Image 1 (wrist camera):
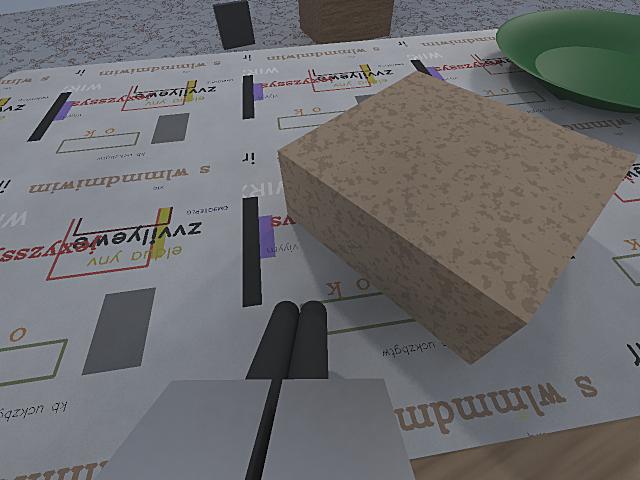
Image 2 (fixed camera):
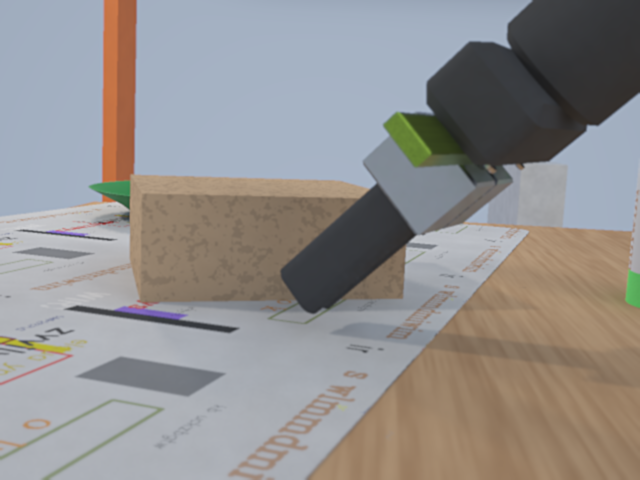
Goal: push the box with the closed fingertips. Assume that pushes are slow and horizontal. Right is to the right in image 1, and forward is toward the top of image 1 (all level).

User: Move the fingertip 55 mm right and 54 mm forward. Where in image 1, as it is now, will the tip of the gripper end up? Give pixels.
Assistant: (415, 219)

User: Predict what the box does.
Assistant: It slides along with almost no turn.
